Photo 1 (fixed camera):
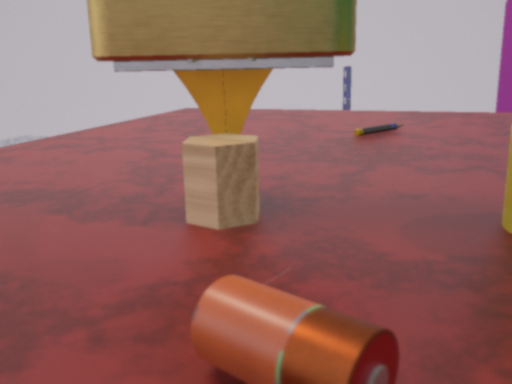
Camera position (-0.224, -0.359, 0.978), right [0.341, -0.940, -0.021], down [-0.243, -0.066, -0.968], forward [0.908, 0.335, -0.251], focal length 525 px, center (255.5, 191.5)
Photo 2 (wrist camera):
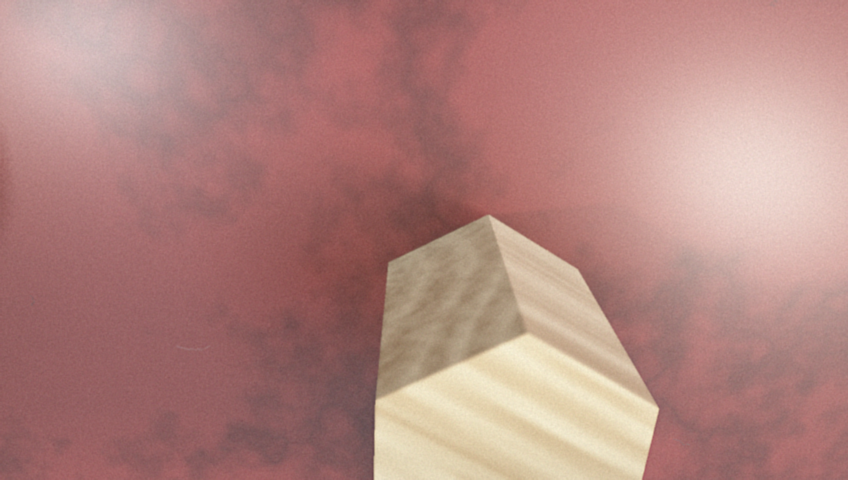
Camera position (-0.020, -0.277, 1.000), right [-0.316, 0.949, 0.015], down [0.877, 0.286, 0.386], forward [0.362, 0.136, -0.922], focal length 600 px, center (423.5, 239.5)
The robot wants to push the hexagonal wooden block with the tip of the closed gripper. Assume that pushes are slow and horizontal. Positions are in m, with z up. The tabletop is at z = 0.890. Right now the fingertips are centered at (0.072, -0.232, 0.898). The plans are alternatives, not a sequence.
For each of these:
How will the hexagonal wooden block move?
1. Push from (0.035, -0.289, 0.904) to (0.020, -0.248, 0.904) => It slides, and turns clockwise by about 45° (seen from above).
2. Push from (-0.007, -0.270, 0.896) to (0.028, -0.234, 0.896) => It slides, and turns clockwise by about 35° (seen from above).
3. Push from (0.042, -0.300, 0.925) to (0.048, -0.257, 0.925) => It slides, and turns counterclockwise by about 10° (seen from above).
